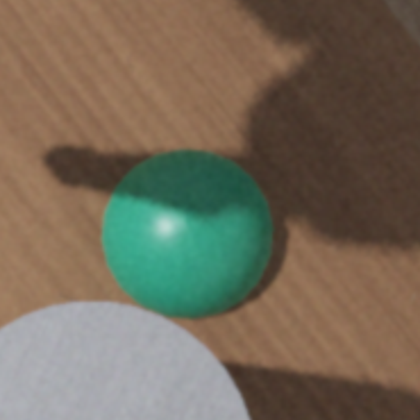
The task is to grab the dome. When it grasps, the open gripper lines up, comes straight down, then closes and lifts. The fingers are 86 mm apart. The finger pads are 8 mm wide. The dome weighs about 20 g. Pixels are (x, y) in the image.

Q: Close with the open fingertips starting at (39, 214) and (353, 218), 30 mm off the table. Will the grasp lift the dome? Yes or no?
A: No
